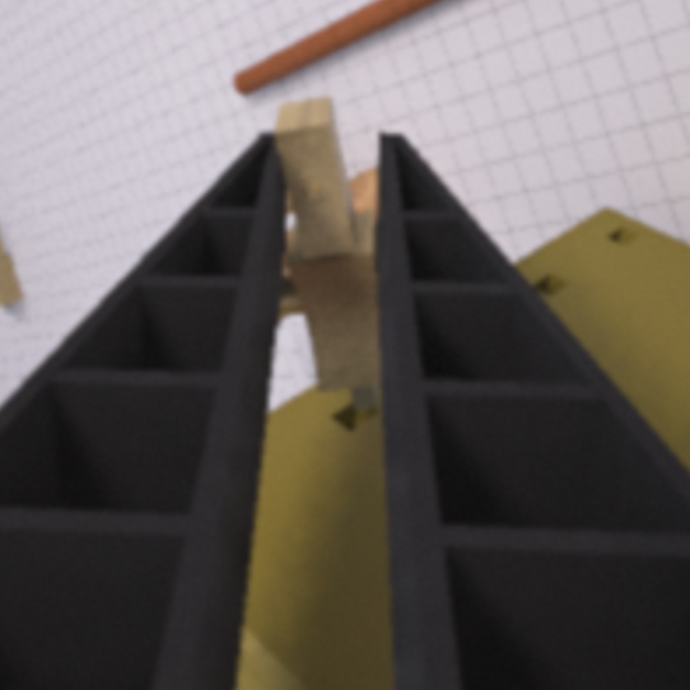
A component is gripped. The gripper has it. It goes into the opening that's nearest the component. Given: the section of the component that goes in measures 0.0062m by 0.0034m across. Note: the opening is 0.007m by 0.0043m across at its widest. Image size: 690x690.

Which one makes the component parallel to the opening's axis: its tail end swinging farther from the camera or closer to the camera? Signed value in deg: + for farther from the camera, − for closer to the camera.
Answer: -1.4

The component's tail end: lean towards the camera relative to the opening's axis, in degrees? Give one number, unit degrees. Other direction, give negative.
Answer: -1.4

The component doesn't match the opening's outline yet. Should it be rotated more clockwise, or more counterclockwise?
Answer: It should be rotated more clockwise.

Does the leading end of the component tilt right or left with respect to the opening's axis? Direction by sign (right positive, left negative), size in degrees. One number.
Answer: +17.6

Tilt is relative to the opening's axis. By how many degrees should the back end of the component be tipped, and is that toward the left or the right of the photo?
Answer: 17.6°, toward the right.

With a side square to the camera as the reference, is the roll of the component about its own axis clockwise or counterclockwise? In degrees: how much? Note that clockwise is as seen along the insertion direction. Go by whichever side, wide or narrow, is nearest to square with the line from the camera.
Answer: Unclear from this view: probably between 35.0 deg clockwise and 4.0 deg clockwise. A closer look or another angle would help.

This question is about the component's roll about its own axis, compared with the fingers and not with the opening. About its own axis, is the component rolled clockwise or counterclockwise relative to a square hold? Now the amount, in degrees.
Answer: Hard to tell from this view: probably between 24.0 deg clockwise and 7.0 deg counterclockwise. A closer look or another angle would help.

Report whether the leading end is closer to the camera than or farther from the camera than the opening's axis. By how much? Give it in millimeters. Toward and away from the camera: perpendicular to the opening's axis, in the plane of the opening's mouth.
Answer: closer, 5.8 mm

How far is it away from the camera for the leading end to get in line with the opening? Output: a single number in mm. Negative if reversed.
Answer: +5.8

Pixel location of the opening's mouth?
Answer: (354, 414)

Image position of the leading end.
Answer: (366, 396)

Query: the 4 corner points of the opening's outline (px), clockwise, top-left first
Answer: (329, 416), (359, 397), (379, 411), (350, 431)

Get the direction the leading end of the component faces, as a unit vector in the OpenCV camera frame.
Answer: [0.22, 0.89, 0.40]

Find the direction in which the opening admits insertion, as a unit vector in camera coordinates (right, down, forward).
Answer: [-0.08, 0.88, 0.48]

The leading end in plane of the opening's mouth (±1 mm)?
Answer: no

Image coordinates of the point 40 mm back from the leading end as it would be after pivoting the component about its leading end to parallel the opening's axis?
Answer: (404, 157)

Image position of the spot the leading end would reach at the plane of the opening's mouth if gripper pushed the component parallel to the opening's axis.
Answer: (359, 441)
